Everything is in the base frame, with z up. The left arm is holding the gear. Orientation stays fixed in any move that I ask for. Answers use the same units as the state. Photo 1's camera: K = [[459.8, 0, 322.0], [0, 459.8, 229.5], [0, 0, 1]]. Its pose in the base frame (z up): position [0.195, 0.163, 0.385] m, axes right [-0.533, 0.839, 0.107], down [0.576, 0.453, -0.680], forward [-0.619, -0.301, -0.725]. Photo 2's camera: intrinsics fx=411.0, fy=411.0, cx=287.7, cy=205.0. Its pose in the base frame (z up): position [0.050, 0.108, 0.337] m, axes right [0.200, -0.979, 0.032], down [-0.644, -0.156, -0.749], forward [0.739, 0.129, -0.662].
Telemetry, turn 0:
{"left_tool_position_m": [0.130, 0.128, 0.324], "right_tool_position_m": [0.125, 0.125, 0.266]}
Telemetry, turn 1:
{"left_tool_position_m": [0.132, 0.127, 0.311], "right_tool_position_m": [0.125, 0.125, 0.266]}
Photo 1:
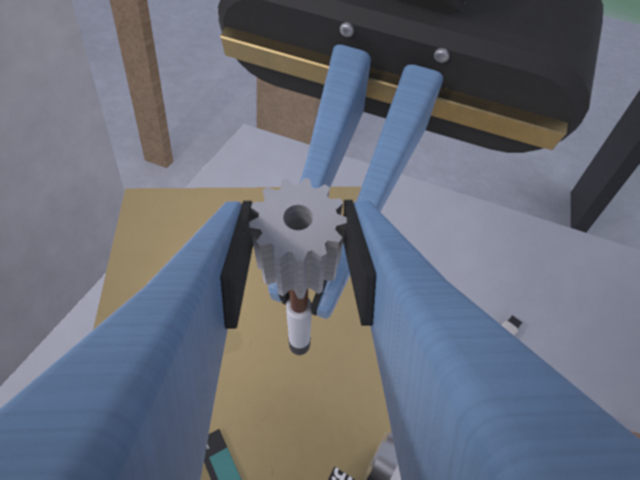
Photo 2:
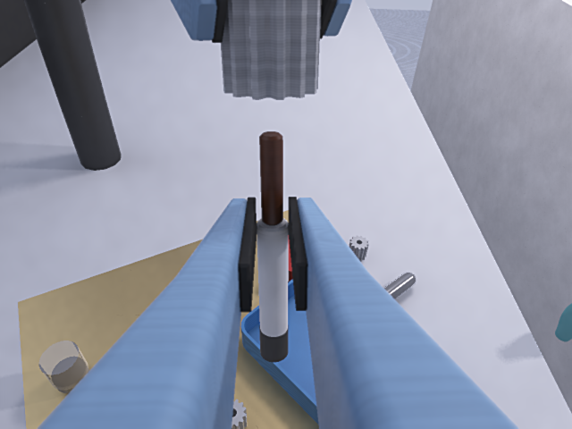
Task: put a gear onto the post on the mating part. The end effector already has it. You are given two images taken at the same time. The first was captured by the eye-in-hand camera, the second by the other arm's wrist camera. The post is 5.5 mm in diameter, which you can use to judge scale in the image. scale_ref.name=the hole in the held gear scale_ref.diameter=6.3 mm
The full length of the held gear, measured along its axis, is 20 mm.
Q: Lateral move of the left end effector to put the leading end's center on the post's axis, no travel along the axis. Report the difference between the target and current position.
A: [0.000, 0.000, 0.000]

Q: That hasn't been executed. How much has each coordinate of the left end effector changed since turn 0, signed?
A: [0.002, -0.001, -0.013]

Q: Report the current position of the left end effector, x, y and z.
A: [0.132, 0.127, 0.311]
